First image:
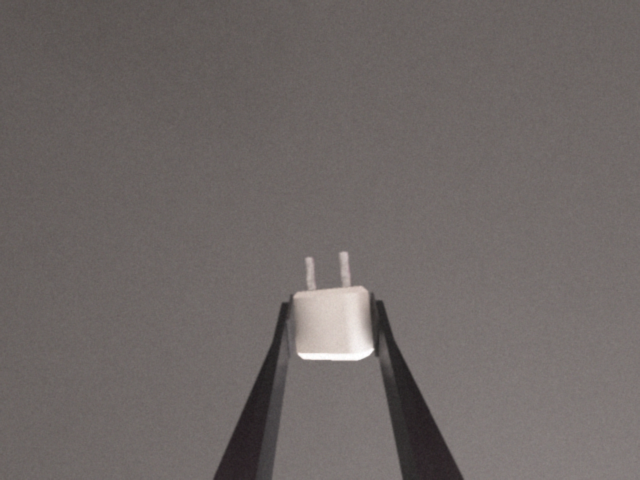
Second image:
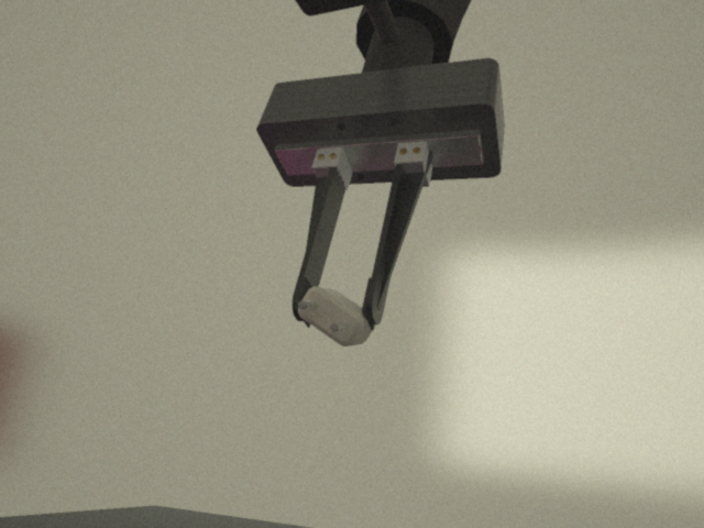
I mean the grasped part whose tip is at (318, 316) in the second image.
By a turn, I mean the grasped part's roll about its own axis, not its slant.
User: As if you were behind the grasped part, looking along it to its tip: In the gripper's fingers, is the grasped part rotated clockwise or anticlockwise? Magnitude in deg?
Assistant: Anticlockwise, 31°
